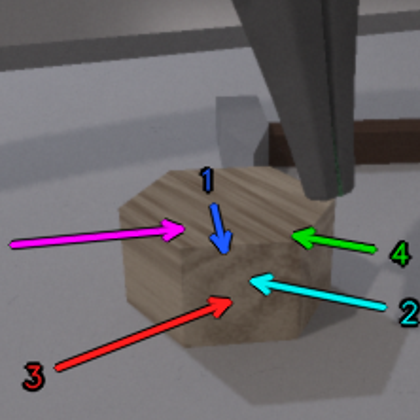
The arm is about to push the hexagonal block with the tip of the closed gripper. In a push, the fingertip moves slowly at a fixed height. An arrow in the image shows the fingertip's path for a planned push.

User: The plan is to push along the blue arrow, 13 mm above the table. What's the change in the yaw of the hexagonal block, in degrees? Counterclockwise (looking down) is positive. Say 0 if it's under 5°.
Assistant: 0
